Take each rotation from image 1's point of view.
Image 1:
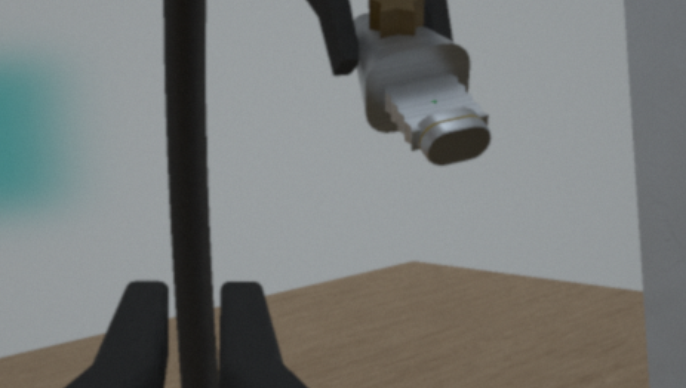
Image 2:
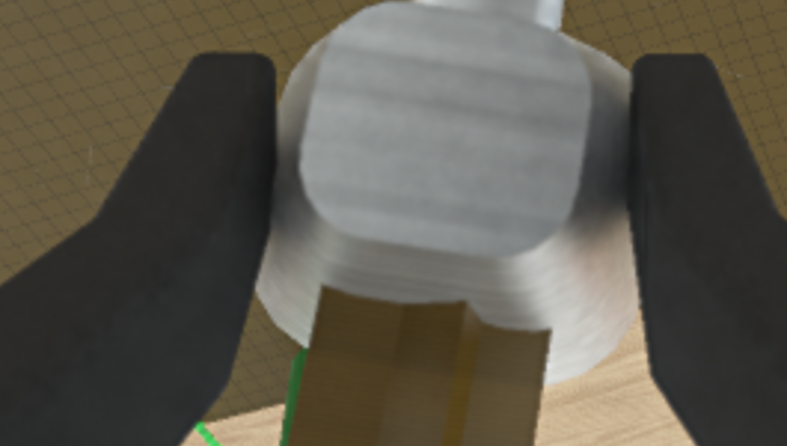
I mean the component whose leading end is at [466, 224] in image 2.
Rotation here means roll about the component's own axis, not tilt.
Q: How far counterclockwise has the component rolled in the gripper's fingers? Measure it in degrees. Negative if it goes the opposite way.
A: 9.1
